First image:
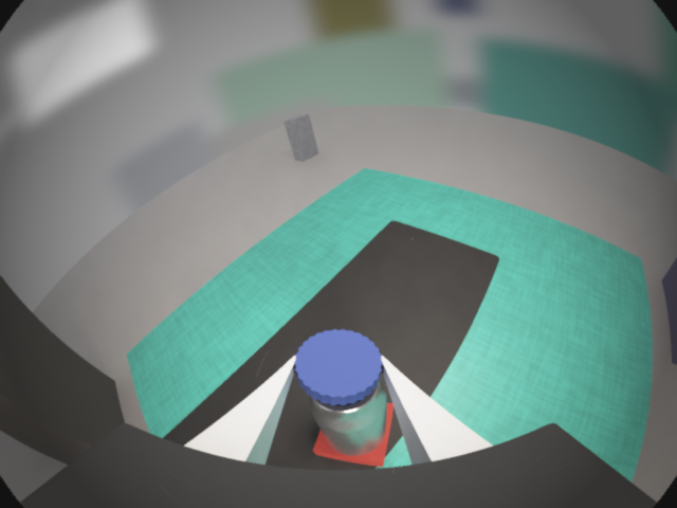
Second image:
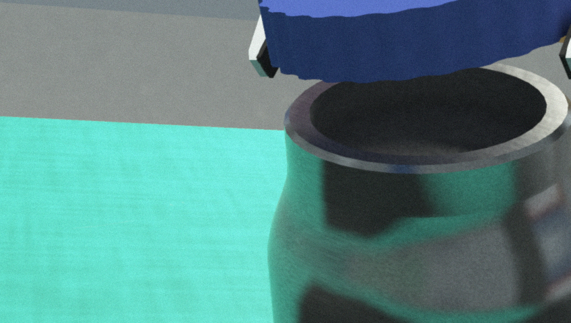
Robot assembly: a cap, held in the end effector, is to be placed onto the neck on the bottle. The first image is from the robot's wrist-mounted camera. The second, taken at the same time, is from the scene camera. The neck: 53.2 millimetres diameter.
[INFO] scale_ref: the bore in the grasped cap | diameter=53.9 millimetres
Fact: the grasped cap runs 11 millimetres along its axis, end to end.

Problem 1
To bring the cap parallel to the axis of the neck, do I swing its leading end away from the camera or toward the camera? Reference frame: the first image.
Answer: toward
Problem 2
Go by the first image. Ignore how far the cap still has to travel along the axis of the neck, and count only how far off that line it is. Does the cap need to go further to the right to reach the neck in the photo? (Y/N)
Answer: Y
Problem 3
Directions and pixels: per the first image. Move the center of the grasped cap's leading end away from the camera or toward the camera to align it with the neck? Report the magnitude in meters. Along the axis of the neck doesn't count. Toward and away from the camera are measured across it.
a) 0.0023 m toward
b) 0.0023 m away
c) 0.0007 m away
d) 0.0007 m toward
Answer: d
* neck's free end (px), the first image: [343, 381]
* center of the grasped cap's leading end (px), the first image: [338, 369]
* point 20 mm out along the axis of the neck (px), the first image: [339, 365]
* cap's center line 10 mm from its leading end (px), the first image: [338, 360]
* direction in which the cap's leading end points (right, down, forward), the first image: [0.00, 0.88, 0.47]
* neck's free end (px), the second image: [426, 106]
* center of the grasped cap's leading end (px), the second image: [430, 27]
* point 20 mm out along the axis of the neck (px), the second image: [423, 2]
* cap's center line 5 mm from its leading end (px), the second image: [426, 0]
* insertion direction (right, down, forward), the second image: [0.08, 0.90, 0.42]
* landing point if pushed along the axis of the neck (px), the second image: [433, 108]
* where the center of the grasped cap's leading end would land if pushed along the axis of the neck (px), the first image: [341, 380]
